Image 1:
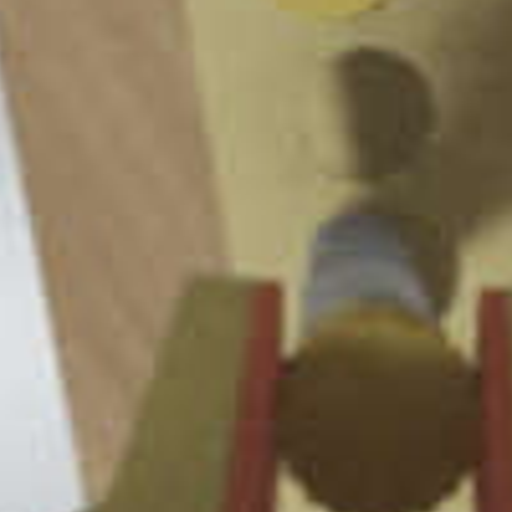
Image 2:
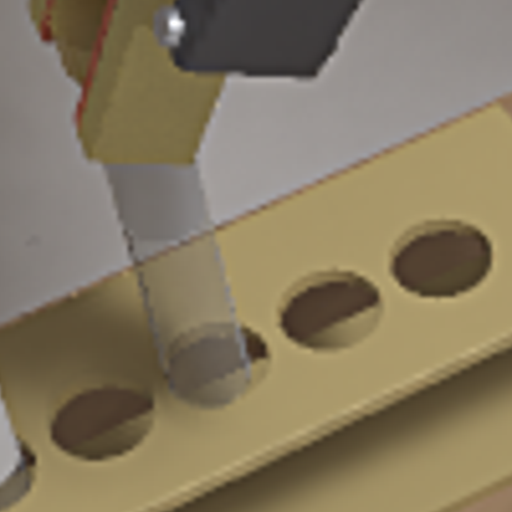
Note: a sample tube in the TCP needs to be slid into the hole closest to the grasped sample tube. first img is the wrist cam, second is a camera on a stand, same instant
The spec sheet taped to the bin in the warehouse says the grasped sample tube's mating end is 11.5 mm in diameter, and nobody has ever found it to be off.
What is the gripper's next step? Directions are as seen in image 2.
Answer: Swing the sample tube's back end 2 degrees toward the camera, pivoting on its leading end. Move the sample tube 0.001 m right and 0.004 m away from the camera. Then slide it straight in.
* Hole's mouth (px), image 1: [393, 276]
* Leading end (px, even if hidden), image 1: [357, 261]
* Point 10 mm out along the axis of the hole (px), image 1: [393, 293]
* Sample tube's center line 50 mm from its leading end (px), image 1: [371, 364]
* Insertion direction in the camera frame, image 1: [0.02, -0.16, 0.99]
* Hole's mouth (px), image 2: [216, 363]
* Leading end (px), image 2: [210, 380]
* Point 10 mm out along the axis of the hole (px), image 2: [204, 316]
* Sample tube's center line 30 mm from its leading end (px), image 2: [168, 230]
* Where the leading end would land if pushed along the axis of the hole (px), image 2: [212, 387]
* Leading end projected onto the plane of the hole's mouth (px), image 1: [357, 259]
